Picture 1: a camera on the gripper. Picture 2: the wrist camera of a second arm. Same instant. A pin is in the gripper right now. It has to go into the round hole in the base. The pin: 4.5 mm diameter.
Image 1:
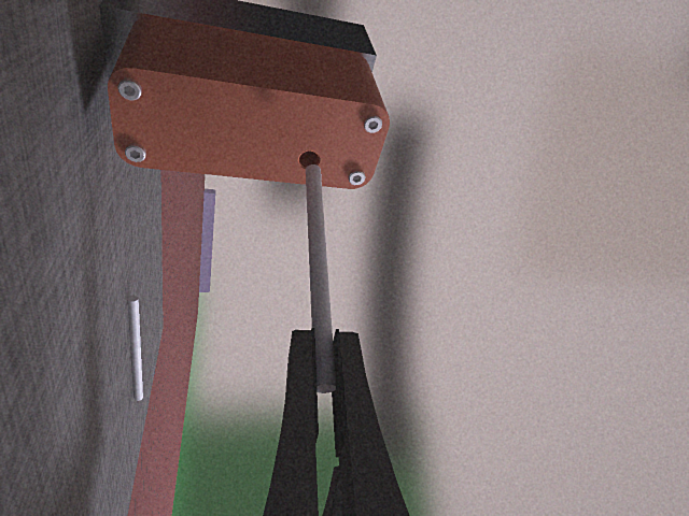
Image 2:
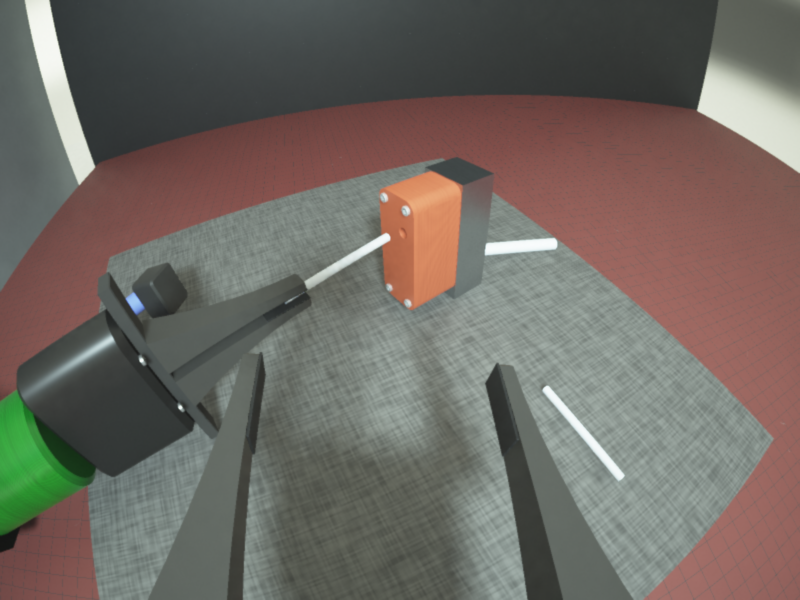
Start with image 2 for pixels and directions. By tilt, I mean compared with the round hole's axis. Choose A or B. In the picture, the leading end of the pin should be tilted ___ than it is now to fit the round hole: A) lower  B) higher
A

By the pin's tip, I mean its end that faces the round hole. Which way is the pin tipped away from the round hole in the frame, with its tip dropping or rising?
rising

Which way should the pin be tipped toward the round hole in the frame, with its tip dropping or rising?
dropping

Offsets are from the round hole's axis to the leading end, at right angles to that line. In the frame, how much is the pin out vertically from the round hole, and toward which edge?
1.6 mm, toward the top edge

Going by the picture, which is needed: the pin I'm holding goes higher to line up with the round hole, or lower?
lower

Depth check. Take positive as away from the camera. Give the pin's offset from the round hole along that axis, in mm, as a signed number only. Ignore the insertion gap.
+2.0

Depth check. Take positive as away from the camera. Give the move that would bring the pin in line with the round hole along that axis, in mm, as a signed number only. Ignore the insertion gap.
-2.0

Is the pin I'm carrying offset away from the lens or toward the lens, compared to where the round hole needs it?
It's offset away from the lens.

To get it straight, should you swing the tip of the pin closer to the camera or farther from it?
closer

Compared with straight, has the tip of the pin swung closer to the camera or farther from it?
farther

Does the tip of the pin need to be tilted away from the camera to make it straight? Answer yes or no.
no
